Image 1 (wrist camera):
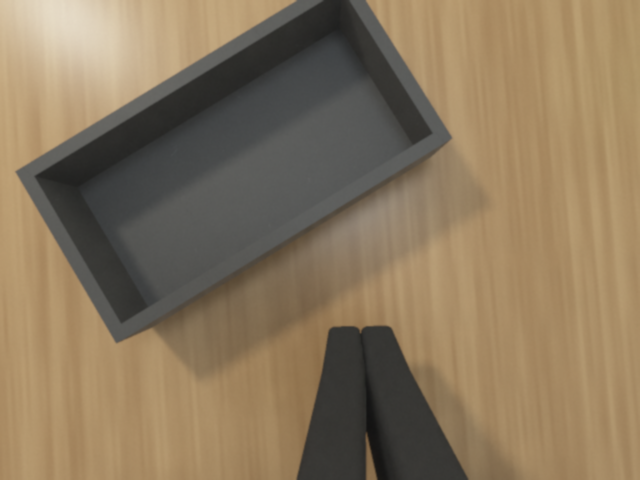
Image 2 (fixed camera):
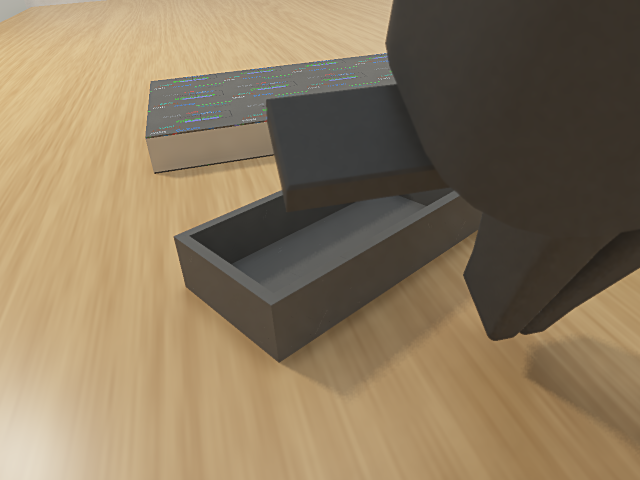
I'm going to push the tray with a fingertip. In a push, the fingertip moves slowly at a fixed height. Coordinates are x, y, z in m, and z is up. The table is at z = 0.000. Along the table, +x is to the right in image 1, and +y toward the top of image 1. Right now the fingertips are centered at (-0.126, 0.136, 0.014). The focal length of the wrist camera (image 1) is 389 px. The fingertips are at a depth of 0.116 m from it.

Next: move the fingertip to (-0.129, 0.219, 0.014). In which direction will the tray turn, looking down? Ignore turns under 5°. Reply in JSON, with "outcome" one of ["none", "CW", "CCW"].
{"outcome": "CCW"}

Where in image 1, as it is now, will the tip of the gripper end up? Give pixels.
(347, 82)

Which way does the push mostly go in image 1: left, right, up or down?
up

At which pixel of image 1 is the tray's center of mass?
(243, 166)

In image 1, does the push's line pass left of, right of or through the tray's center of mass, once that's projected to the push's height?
Right of it

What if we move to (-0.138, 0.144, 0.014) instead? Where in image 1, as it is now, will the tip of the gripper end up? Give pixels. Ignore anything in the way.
(318, 329)

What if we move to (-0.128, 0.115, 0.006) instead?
(348, 416)
